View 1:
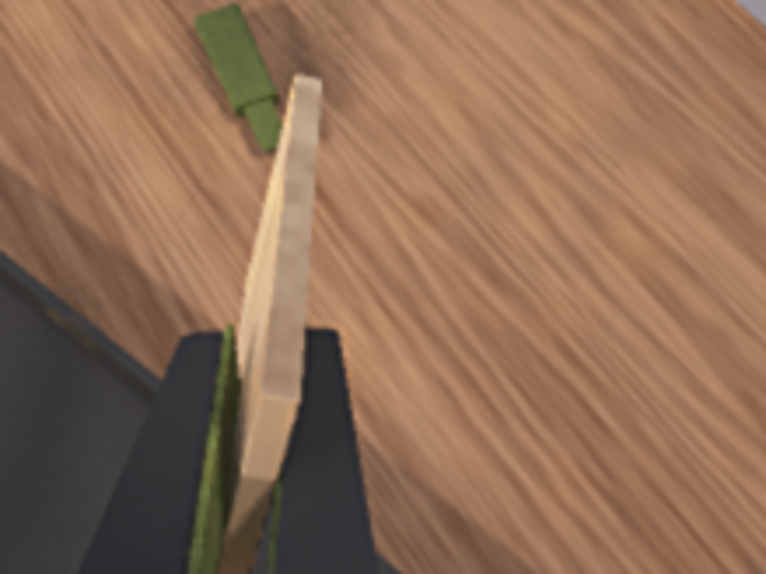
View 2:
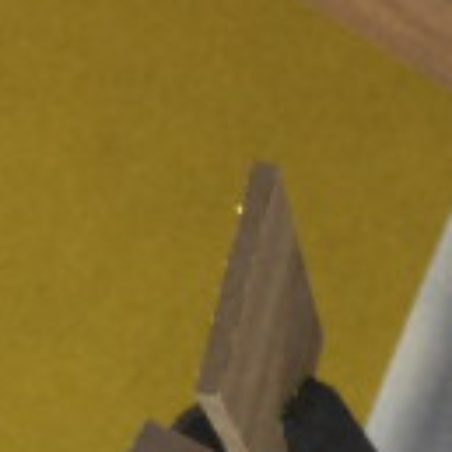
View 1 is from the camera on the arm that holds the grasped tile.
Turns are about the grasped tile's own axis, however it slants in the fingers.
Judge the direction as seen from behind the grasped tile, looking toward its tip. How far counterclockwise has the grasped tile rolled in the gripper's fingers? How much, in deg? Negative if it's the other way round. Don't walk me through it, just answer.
-16
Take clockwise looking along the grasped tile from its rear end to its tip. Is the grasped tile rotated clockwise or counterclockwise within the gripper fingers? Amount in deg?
16 degrees clockwise
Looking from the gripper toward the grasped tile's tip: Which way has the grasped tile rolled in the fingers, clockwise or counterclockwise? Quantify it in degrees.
16 degrees clockwise
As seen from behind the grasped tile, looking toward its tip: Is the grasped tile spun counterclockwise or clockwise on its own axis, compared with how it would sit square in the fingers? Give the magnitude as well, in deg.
16 degrees clockwise
